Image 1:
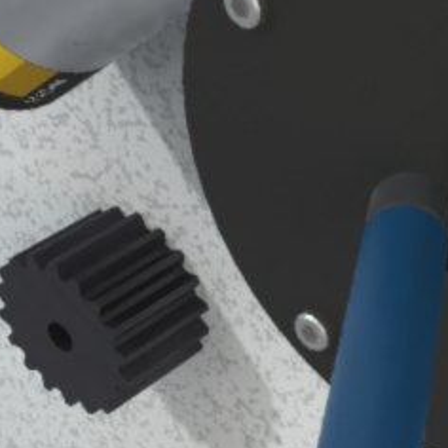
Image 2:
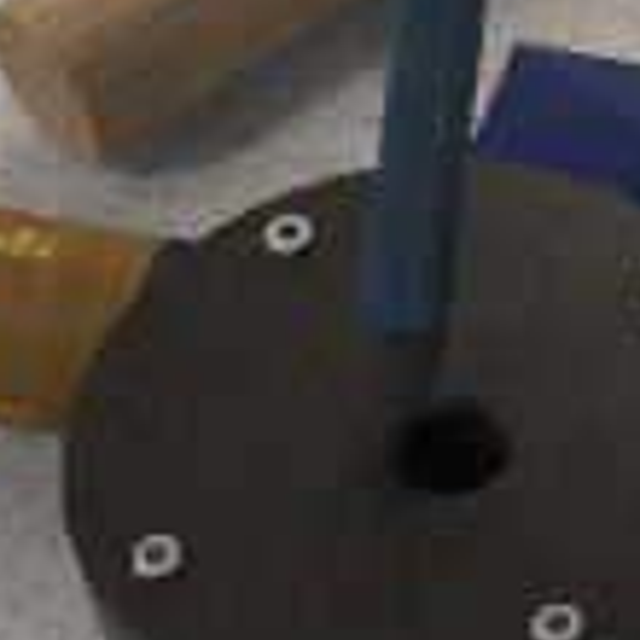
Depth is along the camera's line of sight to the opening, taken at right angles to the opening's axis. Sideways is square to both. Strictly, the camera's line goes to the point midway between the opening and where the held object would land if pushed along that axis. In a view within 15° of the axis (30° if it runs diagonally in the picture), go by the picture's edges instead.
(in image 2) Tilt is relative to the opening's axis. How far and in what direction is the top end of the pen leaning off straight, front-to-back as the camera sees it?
27° away from the camera

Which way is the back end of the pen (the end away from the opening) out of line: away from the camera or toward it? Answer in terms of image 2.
Away from the camera

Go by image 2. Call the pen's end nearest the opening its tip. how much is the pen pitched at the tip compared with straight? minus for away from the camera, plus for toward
+27°

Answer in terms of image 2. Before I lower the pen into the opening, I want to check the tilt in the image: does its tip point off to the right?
No

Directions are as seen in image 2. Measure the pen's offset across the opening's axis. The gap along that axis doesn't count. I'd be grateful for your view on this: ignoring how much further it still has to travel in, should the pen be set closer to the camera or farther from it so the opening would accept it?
closer

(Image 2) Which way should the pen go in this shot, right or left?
It should go right.
